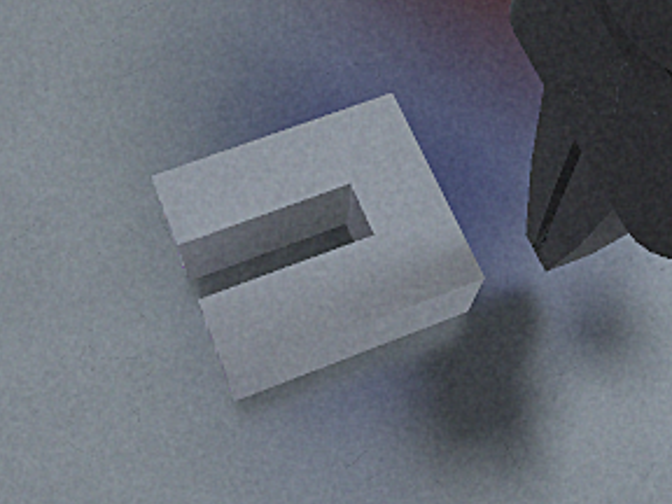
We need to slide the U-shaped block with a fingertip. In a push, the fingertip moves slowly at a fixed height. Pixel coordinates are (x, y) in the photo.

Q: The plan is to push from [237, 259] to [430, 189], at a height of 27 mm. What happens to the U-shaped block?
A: It slides along with almost no turn.
